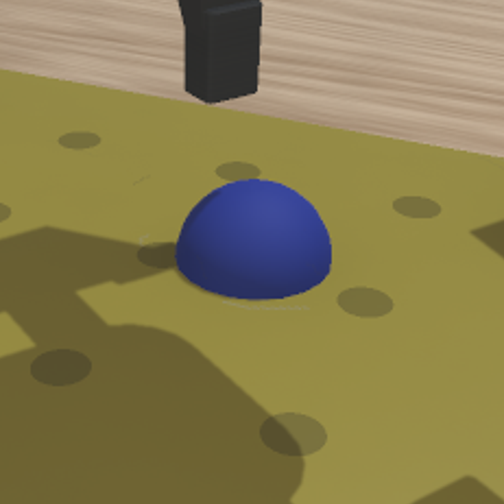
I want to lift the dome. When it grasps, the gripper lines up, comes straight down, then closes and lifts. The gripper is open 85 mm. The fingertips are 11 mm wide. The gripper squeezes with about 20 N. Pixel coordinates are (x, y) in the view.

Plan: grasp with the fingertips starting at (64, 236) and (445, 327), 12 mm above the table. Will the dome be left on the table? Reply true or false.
true
